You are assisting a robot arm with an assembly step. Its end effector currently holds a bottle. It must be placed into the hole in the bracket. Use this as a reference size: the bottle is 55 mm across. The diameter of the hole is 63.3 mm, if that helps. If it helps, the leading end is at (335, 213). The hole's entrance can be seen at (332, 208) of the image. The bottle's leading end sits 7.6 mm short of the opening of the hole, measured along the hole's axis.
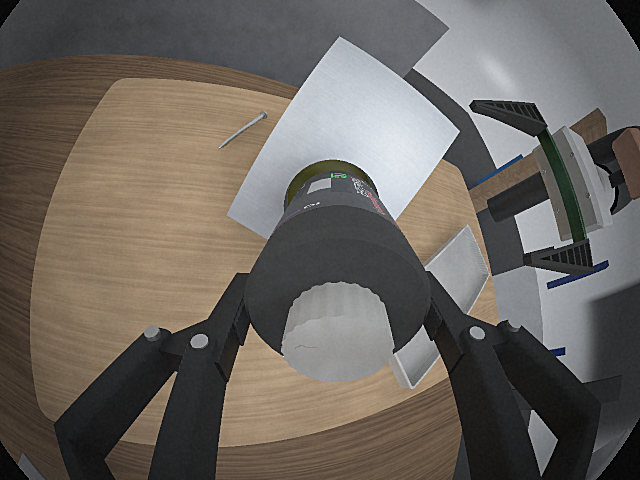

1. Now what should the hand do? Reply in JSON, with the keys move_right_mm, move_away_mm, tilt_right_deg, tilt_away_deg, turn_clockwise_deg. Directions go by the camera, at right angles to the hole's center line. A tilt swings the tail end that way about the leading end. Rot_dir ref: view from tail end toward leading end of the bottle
{"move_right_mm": -1.4, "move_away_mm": -1.6, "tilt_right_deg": 4, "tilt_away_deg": 1, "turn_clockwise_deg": 0}
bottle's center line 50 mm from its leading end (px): (336, 252)
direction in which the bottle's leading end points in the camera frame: [0.08, -0.41, 0.91]
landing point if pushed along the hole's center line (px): (334, 210)
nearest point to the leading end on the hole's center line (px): (333, 212)
